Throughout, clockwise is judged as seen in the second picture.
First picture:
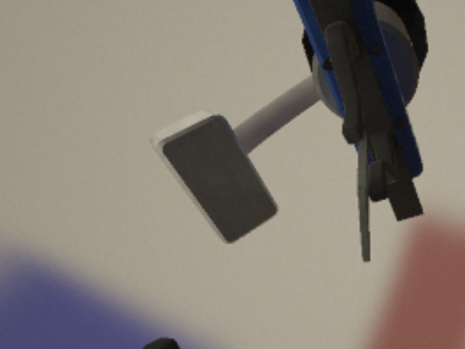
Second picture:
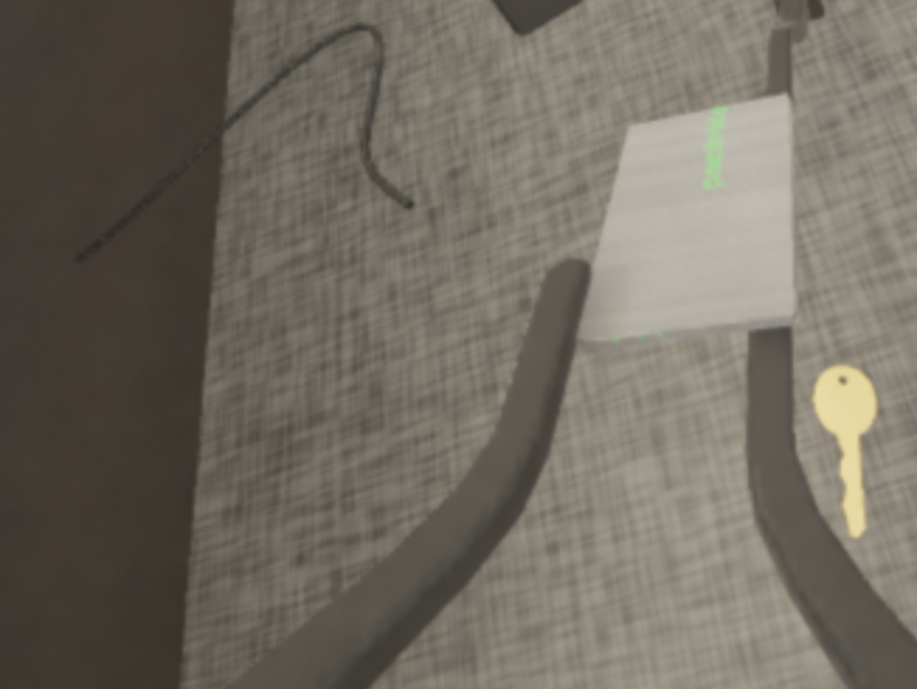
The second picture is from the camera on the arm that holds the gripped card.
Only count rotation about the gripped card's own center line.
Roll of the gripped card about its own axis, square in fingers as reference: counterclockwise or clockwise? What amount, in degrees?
17° counterclockwise

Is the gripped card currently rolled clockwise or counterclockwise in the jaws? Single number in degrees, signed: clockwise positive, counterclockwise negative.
-17
